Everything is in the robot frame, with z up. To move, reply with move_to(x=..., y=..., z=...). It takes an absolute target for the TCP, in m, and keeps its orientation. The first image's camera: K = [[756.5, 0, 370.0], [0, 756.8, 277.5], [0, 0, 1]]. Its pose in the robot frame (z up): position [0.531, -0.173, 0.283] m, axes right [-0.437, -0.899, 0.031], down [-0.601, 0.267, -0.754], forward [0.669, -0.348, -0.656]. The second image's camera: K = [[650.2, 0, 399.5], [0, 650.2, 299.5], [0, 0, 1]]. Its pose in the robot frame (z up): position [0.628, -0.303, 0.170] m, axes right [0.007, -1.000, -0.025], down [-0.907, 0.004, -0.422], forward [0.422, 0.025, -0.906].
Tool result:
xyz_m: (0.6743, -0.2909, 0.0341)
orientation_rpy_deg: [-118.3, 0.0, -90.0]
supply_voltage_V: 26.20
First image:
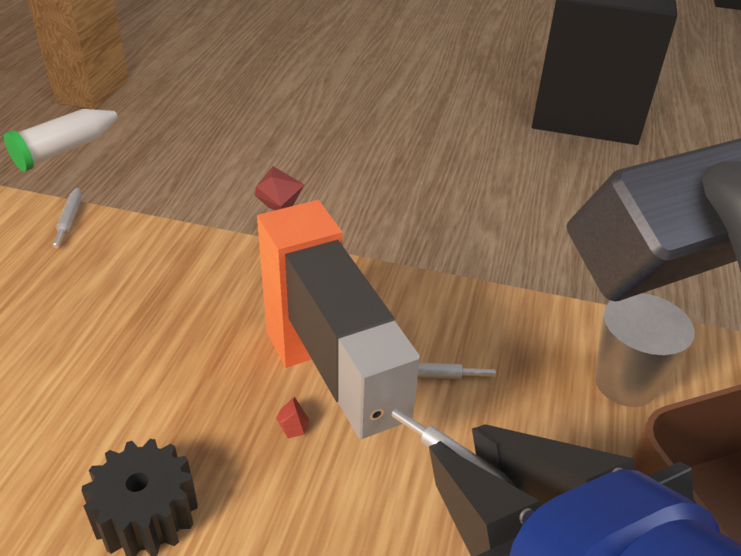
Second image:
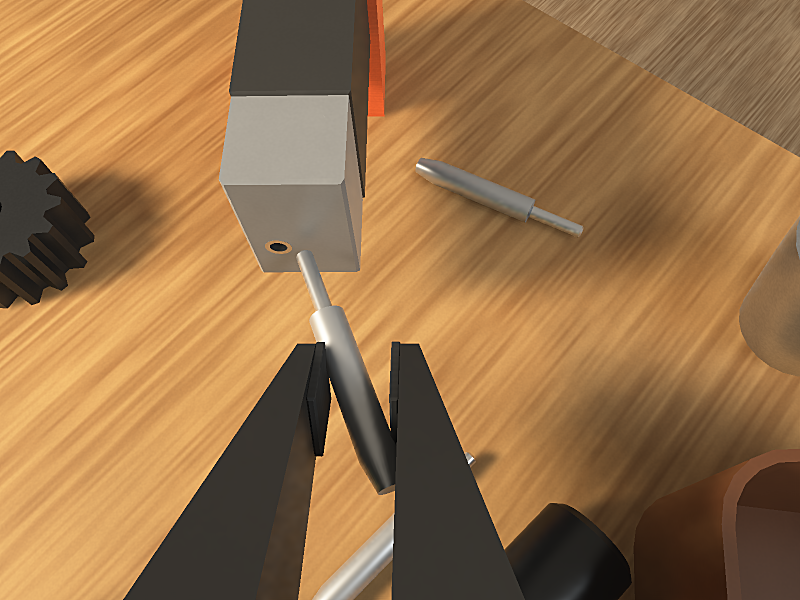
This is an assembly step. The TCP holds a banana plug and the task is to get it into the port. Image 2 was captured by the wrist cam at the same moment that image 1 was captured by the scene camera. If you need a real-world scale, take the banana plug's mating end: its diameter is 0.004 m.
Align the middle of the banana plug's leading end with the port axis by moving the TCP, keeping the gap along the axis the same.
move_to(x=0.6743, y=-0.2844, z=0.0327)
